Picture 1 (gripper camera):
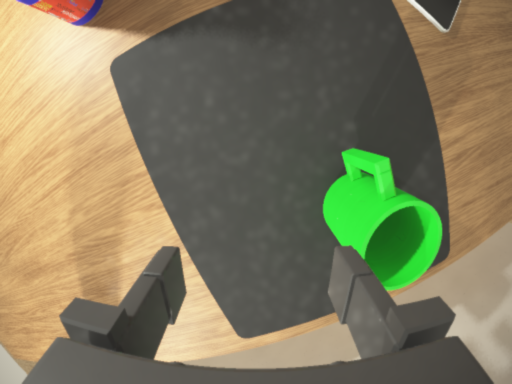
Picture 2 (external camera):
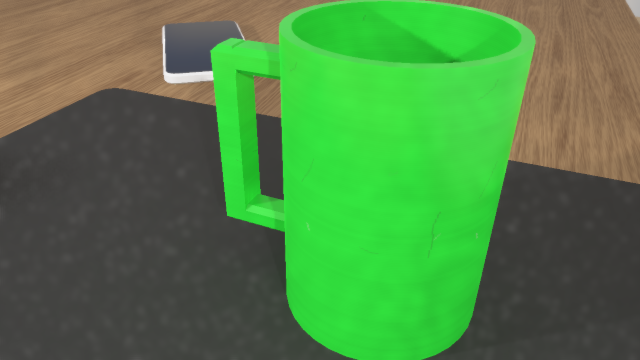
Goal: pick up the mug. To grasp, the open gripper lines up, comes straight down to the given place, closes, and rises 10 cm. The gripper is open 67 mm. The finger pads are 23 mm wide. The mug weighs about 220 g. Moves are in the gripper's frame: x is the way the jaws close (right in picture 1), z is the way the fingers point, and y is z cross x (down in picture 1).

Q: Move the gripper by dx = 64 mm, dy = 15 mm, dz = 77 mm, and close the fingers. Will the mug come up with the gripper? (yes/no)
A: yes

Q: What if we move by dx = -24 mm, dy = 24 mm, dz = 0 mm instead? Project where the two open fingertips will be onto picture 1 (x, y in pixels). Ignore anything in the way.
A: (147, 306) and (276, 313)

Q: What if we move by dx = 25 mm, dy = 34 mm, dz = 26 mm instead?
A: (243, 295) and (351, 290)

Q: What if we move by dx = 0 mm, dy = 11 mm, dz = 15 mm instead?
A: (193, 272) and (320, 272)

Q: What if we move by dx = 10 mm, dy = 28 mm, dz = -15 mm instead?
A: (206, 339) and (350, 334)
